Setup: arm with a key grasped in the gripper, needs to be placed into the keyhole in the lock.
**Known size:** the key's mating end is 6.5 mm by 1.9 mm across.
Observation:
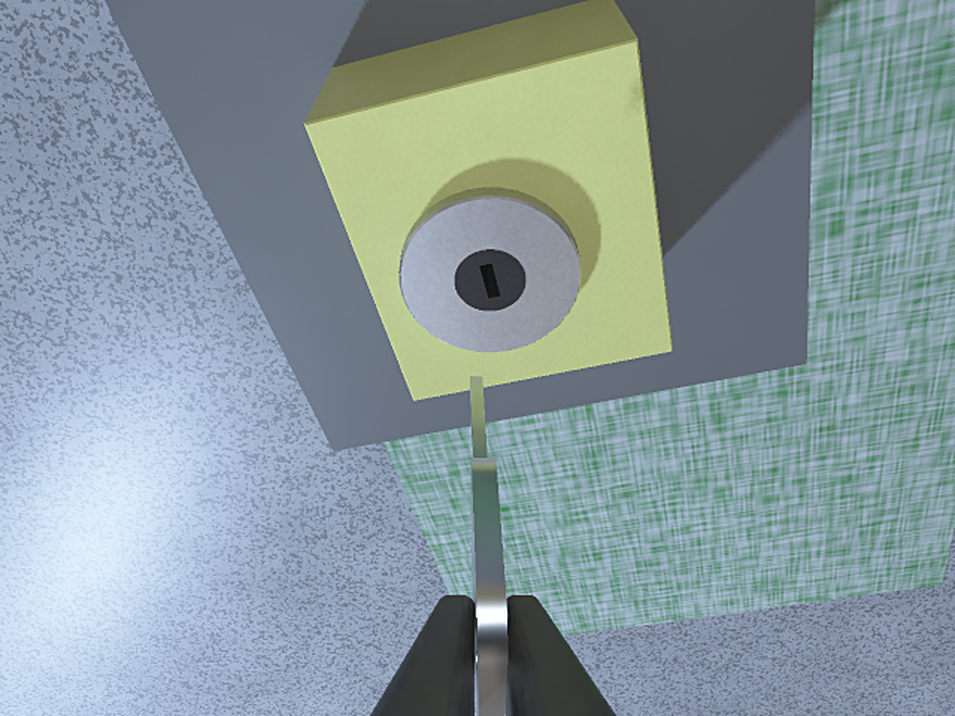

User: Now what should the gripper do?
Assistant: Roll the key 14° counterclockwise, as seen from its rear end. Shift the key 3 mm right and 6 mm to the near side. Then slide it straight in.

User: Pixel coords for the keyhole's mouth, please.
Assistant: [490, 281]

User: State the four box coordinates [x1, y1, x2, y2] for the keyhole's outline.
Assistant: [479, 263, 500, 298]

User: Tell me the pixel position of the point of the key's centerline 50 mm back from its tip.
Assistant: [491, 686]

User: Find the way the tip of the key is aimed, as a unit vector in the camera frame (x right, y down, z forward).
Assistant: [-0.03, -0.62, 0.78]

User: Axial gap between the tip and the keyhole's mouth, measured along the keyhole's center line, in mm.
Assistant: 20 mm

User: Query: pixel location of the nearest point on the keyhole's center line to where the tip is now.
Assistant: [491, 349]

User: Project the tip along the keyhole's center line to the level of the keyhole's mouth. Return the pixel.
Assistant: [475, 311]
